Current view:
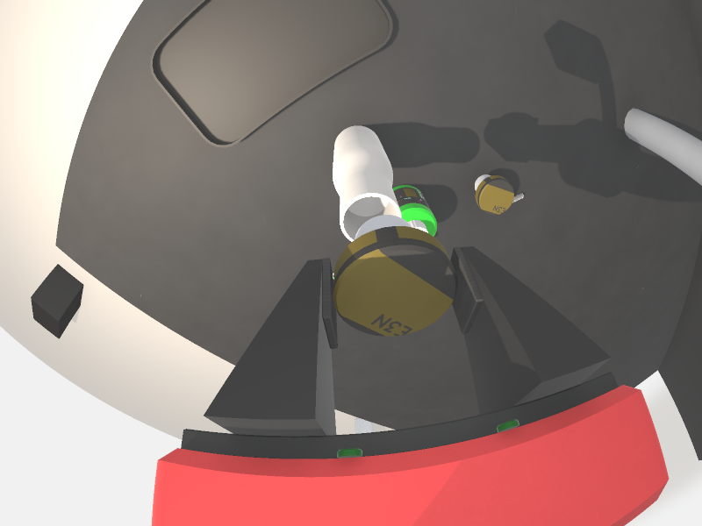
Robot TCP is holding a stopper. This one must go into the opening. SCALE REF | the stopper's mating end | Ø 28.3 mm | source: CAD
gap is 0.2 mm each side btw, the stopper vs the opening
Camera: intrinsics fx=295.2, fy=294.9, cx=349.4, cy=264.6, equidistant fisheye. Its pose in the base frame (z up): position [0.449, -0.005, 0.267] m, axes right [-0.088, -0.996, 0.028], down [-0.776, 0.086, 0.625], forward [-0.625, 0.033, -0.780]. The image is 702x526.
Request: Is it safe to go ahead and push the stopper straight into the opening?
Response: Not yet. Shift the stopper 4.4 mm to the left and 10.9 mm further from the camera. Then push it straight in.
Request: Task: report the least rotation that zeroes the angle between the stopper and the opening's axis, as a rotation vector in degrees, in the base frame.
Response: [0, 0, 0]
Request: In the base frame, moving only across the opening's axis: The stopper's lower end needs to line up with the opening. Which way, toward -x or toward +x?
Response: -x
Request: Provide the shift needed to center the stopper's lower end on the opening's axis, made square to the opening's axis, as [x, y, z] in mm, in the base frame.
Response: [-11.4, 2.9, 0.0]
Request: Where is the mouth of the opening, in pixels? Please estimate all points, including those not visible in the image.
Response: (371, 221)
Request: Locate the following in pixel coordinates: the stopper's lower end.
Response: (385, 241)
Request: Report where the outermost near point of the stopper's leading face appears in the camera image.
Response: (380, 215)
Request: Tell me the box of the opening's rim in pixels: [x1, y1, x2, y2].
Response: [343, 196, 398, 244]
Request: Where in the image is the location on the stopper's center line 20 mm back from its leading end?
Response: (392, 274)
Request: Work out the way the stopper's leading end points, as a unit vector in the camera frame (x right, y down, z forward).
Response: [-0.03, -0.63, 0.78]
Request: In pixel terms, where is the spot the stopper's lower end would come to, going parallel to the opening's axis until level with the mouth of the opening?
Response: (375, 201)
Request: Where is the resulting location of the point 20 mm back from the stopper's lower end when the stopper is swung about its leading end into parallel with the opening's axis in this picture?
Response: (392, 274)
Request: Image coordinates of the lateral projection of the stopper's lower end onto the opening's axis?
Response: (378, 264)
